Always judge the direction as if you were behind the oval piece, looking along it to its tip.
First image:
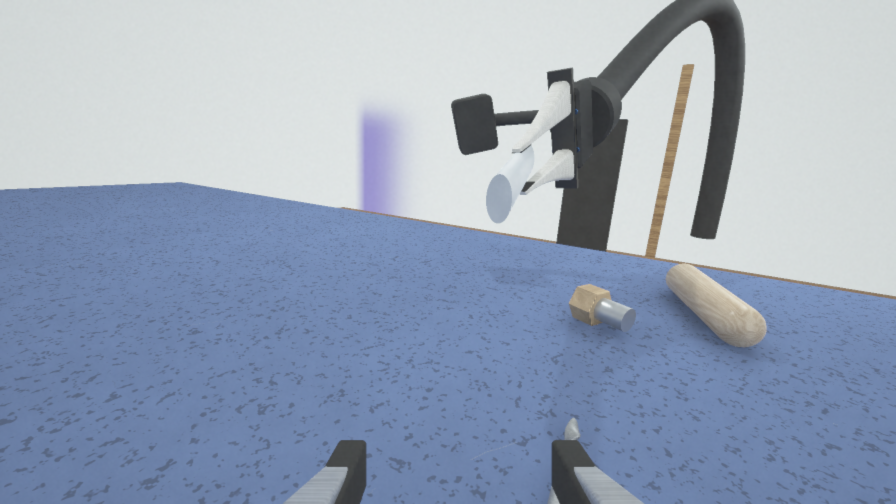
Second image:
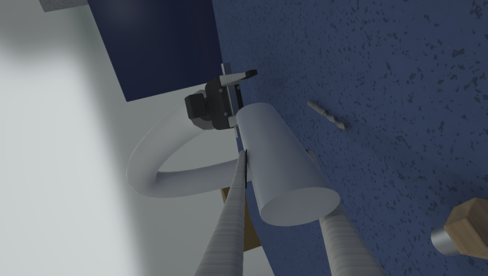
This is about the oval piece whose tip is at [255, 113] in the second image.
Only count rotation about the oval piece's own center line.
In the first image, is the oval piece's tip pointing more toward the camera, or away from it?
Toward
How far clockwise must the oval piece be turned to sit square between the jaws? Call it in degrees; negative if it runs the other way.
10
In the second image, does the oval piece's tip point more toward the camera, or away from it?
Away
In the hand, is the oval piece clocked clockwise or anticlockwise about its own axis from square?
Anticlockwise
